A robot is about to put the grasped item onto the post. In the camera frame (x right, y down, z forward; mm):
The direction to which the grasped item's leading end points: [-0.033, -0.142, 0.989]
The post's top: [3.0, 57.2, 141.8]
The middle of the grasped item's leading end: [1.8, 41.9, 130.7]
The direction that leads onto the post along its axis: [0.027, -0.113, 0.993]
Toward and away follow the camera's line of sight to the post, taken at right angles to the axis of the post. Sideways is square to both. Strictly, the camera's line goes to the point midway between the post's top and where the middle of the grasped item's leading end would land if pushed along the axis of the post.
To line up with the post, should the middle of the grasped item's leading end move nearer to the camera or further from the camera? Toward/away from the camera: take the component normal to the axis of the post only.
Further
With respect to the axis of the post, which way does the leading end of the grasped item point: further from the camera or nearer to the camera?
Nearer
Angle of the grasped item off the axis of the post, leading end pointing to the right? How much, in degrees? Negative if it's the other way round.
-3
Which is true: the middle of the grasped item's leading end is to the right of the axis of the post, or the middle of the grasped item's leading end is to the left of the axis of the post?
Left
